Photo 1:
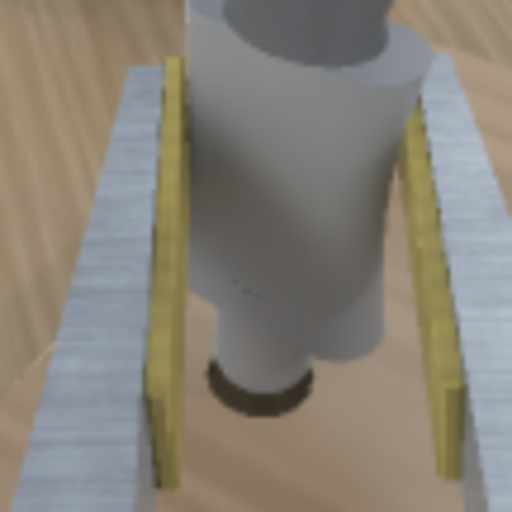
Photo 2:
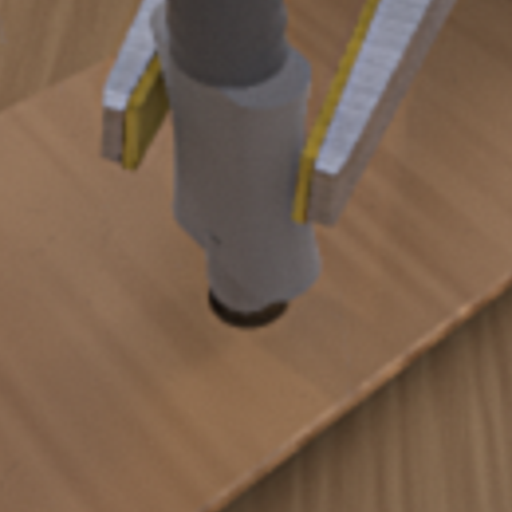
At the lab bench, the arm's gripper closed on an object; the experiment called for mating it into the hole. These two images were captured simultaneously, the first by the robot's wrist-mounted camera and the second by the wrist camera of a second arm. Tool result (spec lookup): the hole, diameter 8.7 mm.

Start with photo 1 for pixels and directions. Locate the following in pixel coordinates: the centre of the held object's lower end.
[261, 361]
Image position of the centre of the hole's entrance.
[260, 375]
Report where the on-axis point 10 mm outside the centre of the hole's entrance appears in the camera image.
[265, 284]
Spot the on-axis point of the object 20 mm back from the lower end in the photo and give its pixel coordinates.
[287, 164]
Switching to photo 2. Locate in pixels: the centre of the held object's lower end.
[249, 284]
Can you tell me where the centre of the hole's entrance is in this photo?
[249, 294]
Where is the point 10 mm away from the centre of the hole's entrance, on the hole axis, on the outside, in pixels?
[250, 226]
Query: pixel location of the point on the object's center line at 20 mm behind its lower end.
[237, 145]
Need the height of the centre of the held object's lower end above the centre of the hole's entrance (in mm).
2
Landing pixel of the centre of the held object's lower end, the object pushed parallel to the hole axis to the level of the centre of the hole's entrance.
[249, 294]
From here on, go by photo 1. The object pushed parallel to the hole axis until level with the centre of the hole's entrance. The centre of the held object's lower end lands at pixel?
[260, 374]
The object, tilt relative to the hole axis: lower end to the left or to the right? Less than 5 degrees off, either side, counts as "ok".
ok
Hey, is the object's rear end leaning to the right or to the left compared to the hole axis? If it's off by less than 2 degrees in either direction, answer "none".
Right
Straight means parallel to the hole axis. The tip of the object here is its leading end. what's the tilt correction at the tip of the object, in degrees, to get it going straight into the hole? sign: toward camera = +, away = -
-2°
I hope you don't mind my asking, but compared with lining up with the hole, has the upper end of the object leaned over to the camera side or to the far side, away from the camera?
Far side
